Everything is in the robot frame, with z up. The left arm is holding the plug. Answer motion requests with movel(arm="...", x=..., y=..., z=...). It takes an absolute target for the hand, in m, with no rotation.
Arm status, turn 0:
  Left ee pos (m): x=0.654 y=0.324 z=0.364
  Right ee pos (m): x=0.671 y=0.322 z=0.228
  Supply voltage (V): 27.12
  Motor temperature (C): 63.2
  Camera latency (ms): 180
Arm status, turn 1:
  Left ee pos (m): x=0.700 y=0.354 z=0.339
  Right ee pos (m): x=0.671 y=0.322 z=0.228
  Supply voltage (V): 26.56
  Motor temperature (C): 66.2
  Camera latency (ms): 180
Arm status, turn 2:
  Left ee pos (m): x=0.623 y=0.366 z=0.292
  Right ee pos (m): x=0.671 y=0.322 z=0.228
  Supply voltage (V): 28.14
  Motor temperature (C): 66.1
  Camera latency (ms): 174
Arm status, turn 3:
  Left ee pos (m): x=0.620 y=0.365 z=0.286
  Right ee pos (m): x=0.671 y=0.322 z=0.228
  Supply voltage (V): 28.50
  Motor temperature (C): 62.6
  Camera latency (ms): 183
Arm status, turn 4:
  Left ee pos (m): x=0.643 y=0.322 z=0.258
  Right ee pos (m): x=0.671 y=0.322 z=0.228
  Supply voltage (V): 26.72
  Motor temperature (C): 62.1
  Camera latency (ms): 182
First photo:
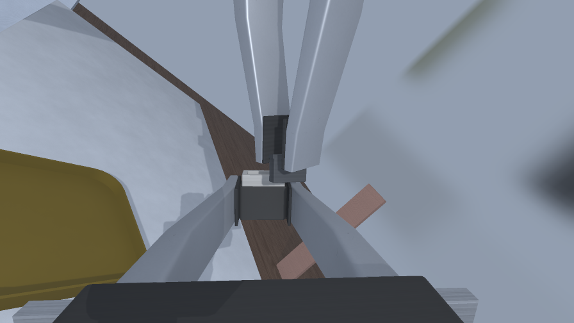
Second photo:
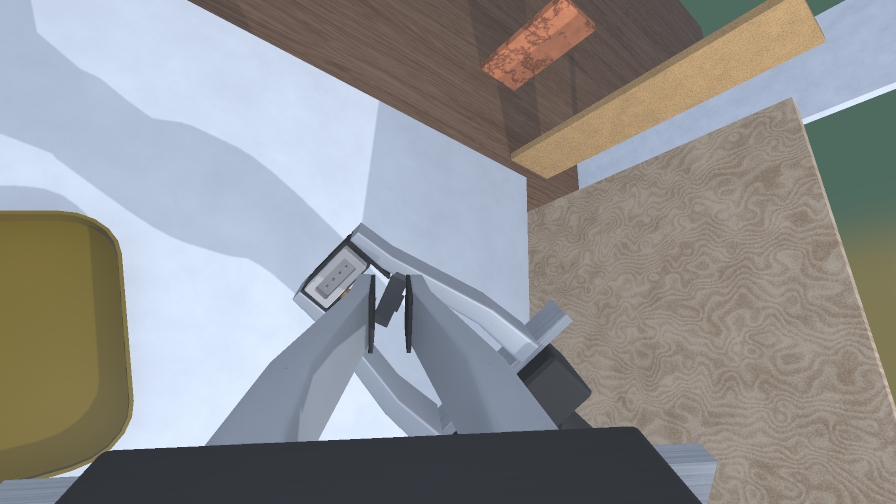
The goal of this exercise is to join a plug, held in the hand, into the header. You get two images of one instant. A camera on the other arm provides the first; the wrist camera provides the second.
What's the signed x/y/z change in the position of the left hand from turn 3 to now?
x=0.023 y=-0.043 z=-0.028
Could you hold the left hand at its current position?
movel(arm="left", x=0.643, y=0.322, z=0.258)
